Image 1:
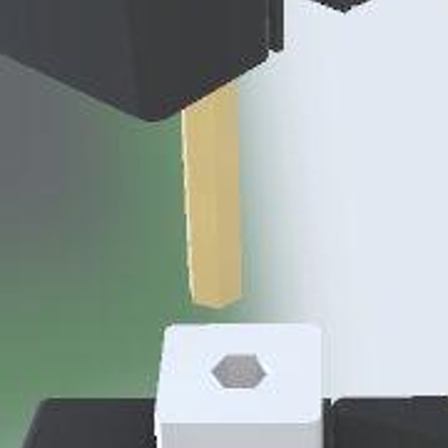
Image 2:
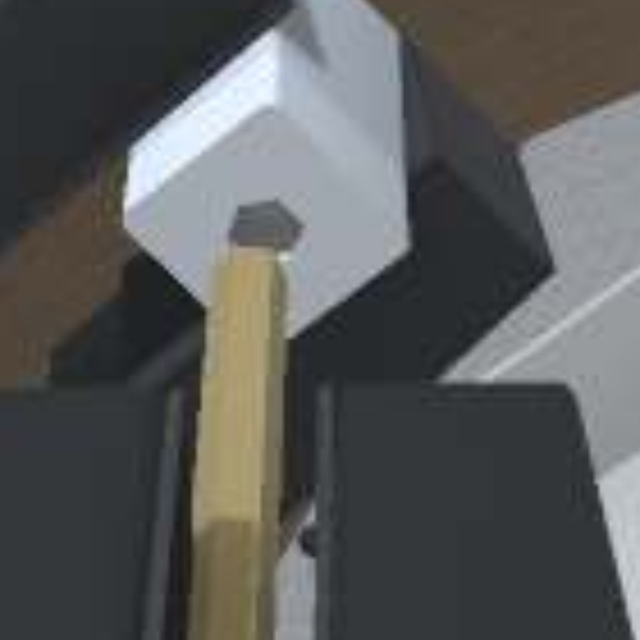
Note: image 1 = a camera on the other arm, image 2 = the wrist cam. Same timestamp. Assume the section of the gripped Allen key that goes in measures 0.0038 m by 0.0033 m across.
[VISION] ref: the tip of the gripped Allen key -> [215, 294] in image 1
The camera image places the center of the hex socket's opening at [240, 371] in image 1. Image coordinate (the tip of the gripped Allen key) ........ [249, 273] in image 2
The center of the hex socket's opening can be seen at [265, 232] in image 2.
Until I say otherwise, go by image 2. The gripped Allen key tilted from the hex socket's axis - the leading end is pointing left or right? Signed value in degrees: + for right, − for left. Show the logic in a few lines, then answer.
Leading end at [249, 273]
20 mm back along its center line: [234, 529]
If it were straight, that would be at [237, 519]
The difference has a component of 2.1 px left
At about 23.57 px/mm, that's 2.1 / 23.57 = 0.1 mm
Its back end leans asin(0.1 / 20) = 0° that way
Final answer: 0
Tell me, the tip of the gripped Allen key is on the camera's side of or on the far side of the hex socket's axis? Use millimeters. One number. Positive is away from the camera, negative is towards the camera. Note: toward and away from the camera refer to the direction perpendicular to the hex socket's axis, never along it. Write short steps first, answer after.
Image 2: leading end at [249, 273], hex socket at [265, 232]
Image 1: leading end at [215, 294], hex socket at [240, 371]
Let g be the gap along the axis, d the offset away from image 2's camera, and s the offset to the right in image 2
s ≈ -0.7 mm
In image 2 it looks 2.0 mm out along the axis: 0.5 g + 0.86 d = 2.0
In image 1 it looks 5.2 mm out along the axis: 0.77 g - 0.47 d + 0.43 s = 5.2
Solving: g = 6.3 mm, d = -1.3 mm
Final answer: -1.3
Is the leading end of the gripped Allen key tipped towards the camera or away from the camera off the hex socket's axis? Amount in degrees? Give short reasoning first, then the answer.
If it were straight, the gripped Allen key would be seen about 31° from end-on
It's seen about 33° from end-on
Its back end leans 33 - 31 = 2° away from the camera, so its leading end points towards the camera
Final answer: towards, 2°
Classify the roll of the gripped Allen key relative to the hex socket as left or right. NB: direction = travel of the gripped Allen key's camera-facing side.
right
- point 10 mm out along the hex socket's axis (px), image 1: [235, 252]
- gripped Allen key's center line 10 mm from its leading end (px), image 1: [211, 169]
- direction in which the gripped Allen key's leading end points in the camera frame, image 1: [0.01, 0.84, 0.55]
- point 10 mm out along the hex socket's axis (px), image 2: [261, 338]
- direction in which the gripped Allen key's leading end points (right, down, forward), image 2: [0.03, -0.41, 0.91]
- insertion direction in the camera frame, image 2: [0.03, -0.38, 0.92]
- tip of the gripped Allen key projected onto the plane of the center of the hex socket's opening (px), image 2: [252, 208]
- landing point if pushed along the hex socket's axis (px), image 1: [219, 367]
